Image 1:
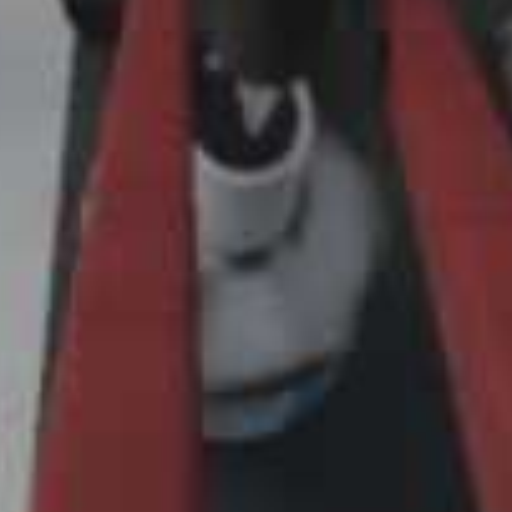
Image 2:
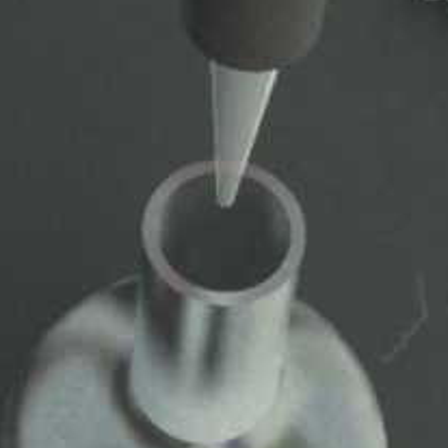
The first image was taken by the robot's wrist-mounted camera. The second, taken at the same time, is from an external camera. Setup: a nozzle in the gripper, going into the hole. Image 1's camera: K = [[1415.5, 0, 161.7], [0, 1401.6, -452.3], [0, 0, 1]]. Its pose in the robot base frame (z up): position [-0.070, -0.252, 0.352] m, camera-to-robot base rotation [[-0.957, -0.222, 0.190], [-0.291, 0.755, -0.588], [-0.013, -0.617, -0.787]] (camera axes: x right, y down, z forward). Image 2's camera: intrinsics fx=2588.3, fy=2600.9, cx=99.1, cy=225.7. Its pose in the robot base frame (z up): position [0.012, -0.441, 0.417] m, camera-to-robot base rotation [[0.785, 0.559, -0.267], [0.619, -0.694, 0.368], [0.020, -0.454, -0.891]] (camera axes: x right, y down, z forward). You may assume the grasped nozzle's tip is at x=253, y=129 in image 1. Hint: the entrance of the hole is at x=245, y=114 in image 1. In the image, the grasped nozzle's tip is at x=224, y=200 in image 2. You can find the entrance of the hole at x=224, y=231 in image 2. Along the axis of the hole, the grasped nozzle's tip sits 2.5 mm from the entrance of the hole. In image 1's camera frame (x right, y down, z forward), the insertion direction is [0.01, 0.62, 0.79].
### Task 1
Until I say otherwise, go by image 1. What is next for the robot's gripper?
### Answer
It's lined up and straight, so slide it straight in.
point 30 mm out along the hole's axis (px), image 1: x=252, y=47
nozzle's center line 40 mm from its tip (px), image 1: x=265, y=36
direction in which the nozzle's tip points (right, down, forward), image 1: [0.02, 0.62, 0.79]
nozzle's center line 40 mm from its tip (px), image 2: x=249, y=29
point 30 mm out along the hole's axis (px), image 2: x=241, y=110
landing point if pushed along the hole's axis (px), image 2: x=223, y=209
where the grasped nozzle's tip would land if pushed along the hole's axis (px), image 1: x=253, y=134
